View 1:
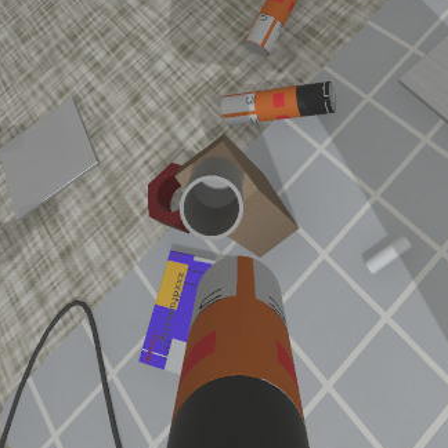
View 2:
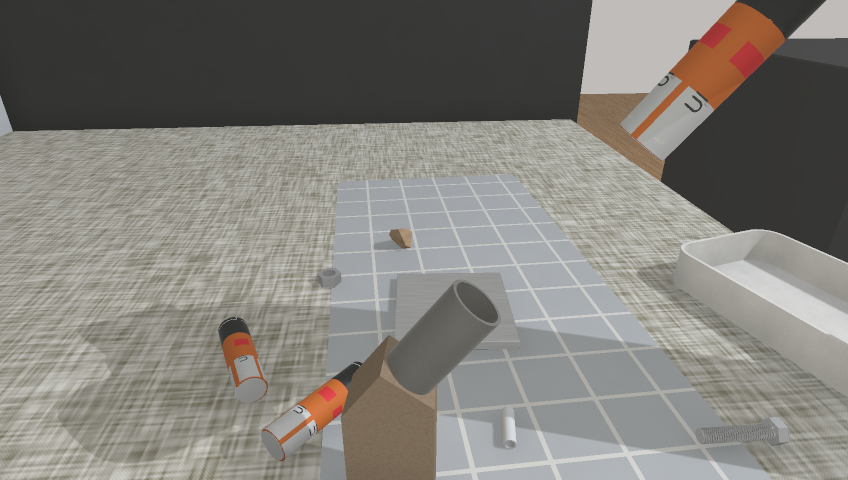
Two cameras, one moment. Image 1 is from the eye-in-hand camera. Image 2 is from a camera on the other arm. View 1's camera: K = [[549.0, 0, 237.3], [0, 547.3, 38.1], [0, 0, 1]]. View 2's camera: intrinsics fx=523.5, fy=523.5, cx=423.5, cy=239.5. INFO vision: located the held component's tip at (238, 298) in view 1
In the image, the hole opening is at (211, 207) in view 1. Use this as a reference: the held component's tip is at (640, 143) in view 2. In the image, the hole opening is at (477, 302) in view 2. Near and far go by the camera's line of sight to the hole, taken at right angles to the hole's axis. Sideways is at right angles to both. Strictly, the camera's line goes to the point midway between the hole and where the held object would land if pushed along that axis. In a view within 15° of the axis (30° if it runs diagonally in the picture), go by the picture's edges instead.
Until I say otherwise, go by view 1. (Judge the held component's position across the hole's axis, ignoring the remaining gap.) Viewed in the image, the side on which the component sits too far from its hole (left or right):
Right

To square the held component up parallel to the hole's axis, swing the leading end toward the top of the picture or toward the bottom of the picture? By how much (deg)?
0.0°
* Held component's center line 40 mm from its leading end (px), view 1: (238, 417)
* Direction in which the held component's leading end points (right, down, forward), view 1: [0.00, 0.05, 1.00]
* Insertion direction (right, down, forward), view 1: [0.00, 0.05, 1.00]
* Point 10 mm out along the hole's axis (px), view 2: (494, 284)
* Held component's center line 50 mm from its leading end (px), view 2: (770, 10)
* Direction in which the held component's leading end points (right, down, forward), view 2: [-0.60, 0.70, 0.39]
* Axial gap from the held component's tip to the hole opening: 77.5 mm
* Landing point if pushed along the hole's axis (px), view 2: (488, 298)
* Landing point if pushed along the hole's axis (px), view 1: (239, 207)
